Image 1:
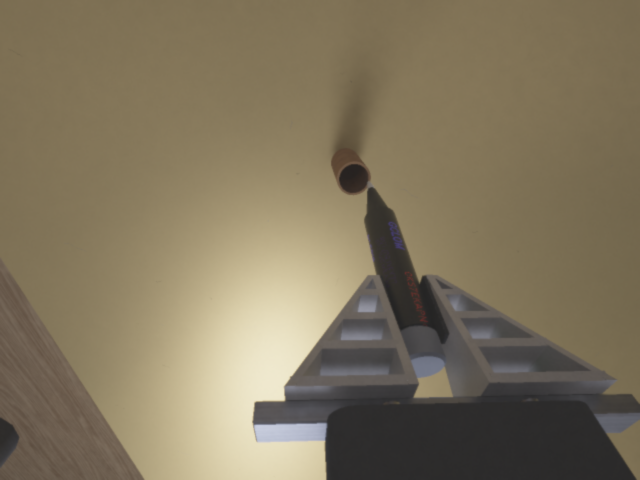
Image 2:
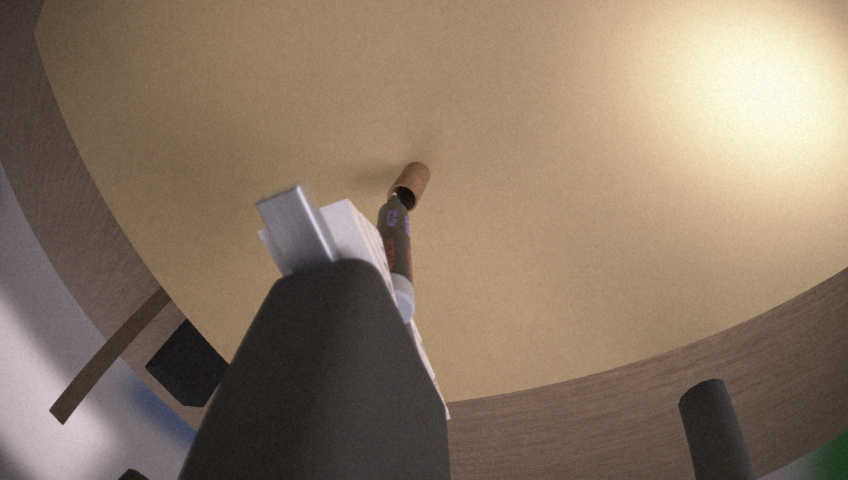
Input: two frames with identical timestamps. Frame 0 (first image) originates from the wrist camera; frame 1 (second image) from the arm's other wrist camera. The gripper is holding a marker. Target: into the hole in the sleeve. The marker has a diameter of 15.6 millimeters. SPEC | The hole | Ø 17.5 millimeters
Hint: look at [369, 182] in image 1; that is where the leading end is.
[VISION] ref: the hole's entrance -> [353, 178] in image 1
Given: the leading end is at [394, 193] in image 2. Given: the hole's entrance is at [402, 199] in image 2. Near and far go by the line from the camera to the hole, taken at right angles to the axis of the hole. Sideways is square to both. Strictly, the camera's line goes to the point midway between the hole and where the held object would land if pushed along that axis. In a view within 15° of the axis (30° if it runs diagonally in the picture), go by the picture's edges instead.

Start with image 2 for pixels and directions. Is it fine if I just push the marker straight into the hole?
No. Tilt the marker's back end 15° to the left and 5° toward the bottom of the picture, pivoting on its leading end. Shift the marker 2.6 mm to the right and 7.0 mm toward the bottom of the picture. Then slide it straight in.
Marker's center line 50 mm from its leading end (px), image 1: [385, 240]
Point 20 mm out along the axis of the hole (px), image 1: [359, 188]
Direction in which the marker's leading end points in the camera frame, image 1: [-0.04, -0.67, 0.74]
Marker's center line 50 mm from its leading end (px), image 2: [392, 228]
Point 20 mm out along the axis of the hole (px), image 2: [393, 213]
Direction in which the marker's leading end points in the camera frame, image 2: [-0.05, -0.45, 0.89]
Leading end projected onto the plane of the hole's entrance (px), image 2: [397, 188]
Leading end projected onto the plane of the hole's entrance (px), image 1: [366, 178]
